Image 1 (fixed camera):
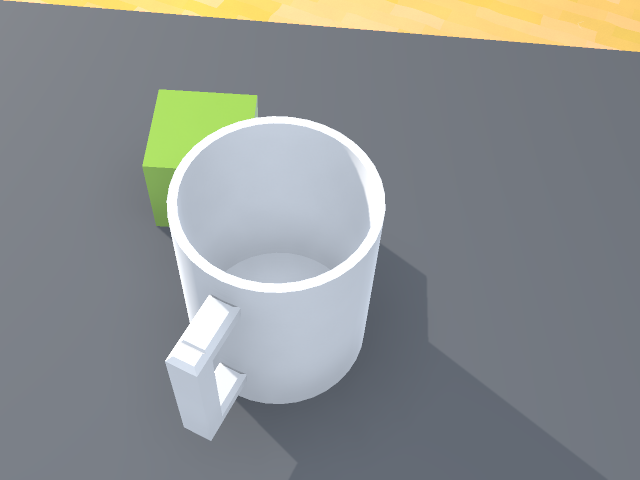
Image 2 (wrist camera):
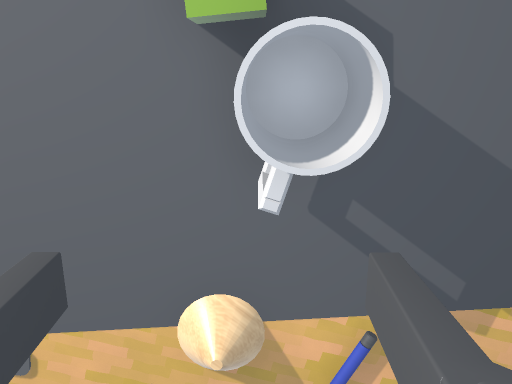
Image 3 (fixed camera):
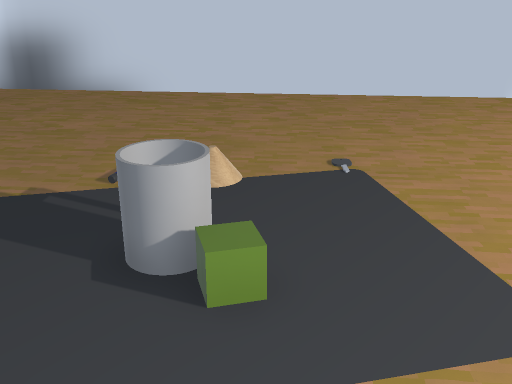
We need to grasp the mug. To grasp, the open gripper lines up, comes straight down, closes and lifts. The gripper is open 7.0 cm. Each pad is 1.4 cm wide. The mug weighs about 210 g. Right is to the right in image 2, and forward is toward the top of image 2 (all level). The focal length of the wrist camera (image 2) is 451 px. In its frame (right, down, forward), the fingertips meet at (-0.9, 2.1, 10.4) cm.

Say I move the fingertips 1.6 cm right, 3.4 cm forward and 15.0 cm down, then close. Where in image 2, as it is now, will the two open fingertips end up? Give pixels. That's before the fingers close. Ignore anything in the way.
(203, 91) and (335, 91)

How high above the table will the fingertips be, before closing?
7.1 cm

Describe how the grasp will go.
It's held firmly, and lifts cleanly.

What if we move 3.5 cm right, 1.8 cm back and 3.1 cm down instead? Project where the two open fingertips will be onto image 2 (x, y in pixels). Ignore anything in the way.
(225, 288) and (452, 288)
